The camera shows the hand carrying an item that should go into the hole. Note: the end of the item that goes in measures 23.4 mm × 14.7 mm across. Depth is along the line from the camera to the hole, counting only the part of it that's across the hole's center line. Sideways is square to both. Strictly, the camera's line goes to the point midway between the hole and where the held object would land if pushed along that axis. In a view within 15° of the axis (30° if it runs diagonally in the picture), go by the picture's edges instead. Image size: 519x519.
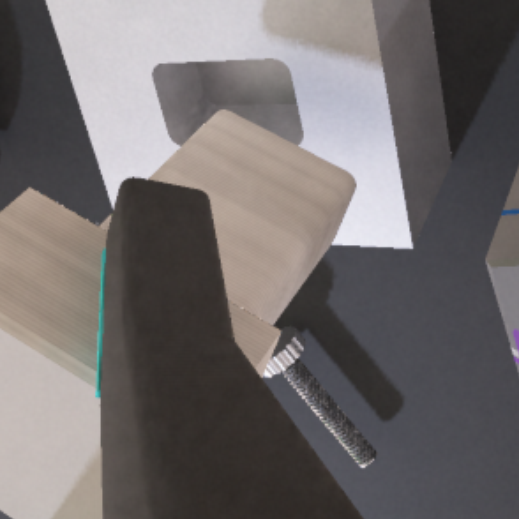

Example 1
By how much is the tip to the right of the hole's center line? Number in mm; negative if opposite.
12.6
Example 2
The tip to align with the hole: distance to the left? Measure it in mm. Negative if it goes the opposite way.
12.6
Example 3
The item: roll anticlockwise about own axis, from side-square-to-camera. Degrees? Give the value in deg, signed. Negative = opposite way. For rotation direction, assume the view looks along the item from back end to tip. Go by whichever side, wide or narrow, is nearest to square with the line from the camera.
16
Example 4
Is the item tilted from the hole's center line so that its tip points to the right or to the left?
Right
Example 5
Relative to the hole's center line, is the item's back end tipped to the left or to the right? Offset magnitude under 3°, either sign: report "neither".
Left
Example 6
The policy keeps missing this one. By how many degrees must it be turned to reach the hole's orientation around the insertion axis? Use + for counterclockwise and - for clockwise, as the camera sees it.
28°
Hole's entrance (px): [226, 105]
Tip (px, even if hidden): [277, 174]
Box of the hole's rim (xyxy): [148, 57, 306, 147]
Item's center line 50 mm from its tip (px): [92, 388]
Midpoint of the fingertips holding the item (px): [110, 381]
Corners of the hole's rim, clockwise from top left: [148, 63], [287, 57], [306, 147], [171, 147]
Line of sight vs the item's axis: 40°
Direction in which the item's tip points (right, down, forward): [0.51, -0.50, 0.70]
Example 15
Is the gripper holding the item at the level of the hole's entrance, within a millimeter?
No
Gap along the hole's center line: 11.0 mm
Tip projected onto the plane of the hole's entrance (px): [302, 137]
